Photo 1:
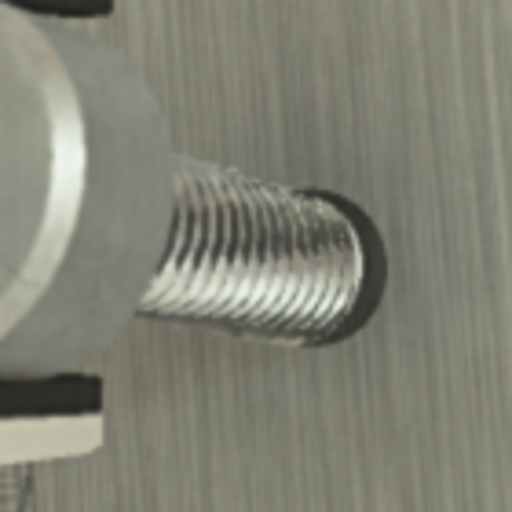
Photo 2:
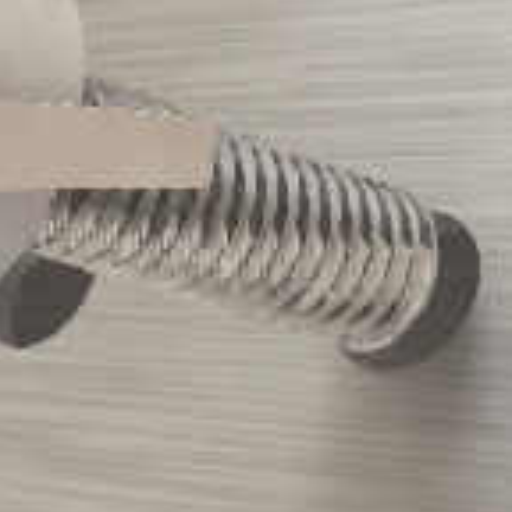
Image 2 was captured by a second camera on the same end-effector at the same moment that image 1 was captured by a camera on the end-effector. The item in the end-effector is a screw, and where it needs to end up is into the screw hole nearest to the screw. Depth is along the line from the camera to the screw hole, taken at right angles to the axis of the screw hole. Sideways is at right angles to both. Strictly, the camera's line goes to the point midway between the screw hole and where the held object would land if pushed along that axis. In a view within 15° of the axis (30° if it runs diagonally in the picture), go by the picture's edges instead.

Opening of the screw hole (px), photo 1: (310, 268)
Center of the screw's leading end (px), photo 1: (297, 270)
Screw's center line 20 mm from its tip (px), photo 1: (155, 235)
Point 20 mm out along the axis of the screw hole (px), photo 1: (225, 268)
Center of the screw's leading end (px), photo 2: (379, 270)
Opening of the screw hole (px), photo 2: (403, 289)
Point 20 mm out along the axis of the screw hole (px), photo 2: (233, 159)
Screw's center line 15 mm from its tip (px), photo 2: (217, 215)
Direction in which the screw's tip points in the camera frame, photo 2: [0.79, 0.27, 0.55]
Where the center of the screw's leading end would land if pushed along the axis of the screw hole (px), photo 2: (405, 290)
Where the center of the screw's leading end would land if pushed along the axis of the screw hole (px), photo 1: (309, 270)
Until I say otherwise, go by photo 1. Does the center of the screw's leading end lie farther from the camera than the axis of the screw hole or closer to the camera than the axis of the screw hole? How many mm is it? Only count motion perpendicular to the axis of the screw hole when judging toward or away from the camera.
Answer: 0.1 mm farther
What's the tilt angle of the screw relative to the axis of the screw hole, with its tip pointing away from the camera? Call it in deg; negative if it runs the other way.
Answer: -11.9
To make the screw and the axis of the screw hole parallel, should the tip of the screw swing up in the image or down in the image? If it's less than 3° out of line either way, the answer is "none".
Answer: Up
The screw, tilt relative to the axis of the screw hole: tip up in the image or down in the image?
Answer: Down
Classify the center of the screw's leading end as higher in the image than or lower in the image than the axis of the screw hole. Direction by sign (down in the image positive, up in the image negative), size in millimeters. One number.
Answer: 0.2
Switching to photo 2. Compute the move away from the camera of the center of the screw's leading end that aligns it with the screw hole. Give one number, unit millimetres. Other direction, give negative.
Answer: 0.2
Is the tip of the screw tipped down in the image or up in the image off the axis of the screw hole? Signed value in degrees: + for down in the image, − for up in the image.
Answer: -13.8
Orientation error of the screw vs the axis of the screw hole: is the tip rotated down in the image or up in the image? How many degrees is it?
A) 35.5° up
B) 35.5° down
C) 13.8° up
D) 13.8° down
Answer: C
